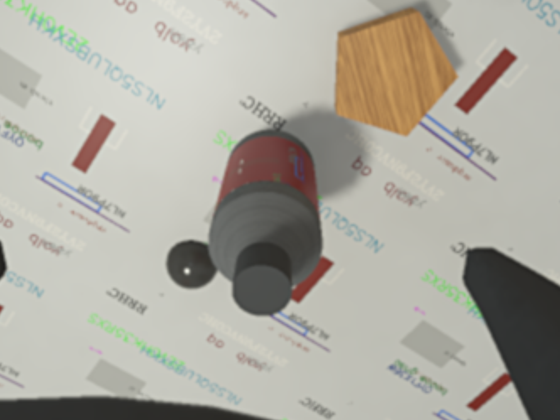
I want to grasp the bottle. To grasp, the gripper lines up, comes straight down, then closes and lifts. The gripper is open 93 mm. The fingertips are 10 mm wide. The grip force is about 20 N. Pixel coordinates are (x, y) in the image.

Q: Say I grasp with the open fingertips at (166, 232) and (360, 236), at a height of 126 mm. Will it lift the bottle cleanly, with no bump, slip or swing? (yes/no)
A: no
